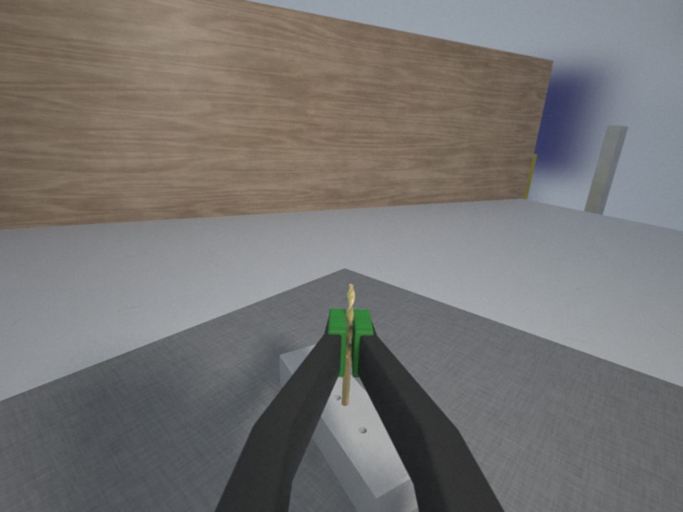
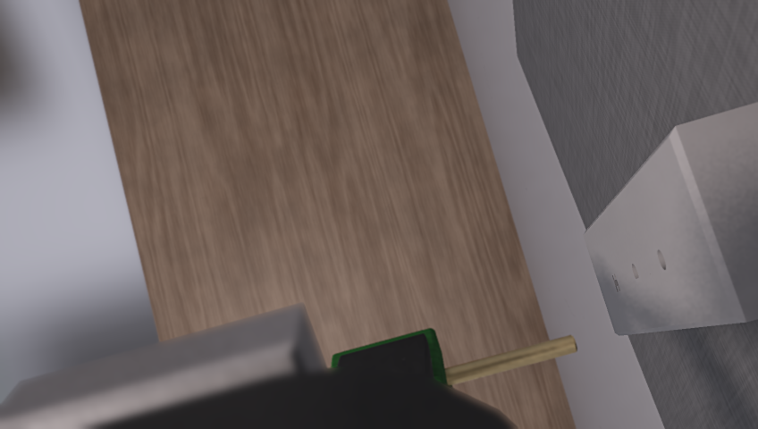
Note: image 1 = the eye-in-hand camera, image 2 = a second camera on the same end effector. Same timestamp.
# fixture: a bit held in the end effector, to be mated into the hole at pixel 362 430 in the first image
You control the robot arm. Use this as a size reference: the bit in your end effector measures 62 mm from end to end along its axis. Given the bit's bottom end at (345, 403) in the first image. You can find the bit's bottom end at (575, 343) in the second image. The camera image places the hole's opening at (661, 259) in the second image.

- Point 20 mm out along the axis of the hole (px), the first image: (365, 398)
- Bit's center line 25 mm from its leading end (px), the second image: (453, 375)
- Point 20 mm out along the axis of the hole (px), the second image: (563, 286)
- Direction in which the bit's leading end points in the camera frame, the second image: [0.96, -0.27, -0.09]
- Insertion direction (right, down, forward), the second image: [0.96, -0.28, -0.08]
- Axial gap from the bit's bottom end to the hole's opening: 21.0 mm
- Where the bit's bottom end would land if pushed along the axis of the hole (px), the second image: (679, 314)
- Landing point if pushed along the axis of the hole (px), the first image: (343, 437)
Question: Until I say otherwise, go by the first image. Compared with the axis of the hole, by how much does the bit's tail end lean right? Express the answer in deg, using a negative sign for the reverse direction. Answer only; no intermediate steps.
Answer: 0
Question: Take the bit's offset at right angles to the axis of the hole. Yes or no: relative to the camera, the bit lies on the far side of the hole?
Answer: No
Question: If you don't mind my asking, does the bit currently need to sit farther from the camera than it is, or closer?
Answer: farther
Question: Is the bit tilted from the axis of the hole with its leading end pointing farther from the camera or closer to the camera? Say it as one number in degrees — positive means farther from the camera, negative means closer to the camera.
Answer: 0
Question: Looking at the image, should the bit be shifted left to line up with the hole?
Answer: No
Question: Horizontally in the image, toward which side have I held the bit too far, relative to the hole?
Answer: The left.
